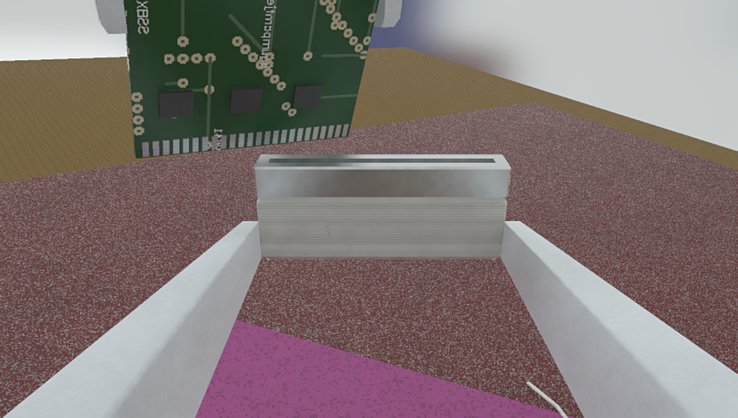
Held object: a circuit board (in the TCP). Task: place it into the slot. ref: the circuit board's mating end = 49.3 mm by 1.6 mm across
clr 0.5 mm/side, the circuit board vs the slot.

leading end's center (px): (251, 145)
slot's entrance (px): (381, 160)
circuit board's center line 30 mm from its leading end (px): (263, 17)
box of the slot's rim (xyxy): [268, 158, 495, 162]
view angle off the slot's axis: 68.9°
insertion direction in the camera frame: [0.00, 0.90, 0.44]
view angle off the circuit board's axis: 55.3°
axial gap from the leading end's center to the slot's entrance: 0.0021 m
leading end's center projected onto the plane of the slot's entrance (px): (251, 154)
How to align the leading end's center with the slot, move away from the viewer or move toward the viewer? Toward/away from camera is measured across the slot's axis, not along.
toward
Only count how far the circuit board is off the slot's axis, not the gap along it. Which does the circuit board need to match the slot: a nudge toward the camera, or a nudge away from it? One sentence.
It needs a nudge toward the camera.
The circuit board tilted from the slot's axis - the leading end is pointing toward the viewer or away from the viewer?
away
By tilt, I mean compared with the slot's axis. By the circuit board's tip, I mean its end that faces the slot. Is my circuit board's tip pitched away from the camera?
Yes.
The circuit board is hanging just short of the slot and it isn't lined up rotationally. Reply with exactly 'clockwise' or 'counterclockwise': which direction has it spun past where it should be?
counterclockwise
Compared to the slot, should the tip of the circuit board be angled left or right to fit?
Right.
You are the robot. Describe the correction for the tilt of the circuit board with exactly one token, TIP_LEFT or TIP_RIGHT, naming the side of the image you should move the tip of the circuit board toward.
TIP_RIGHT
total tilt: 18.4°
